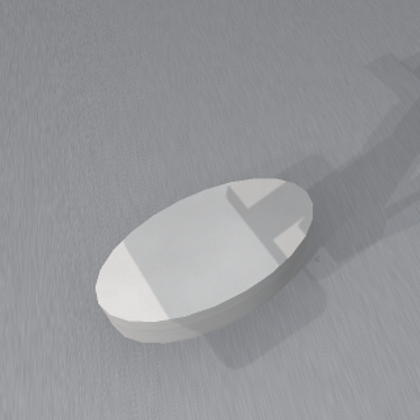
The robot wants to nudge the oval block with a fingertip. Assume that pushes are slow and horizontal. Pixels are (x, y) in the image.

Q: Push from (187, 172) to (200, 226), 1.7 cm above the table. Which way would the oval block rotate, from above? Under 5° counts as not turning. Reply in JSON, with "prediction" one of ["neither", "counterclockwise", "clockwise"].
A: {"prediction": "neither"}
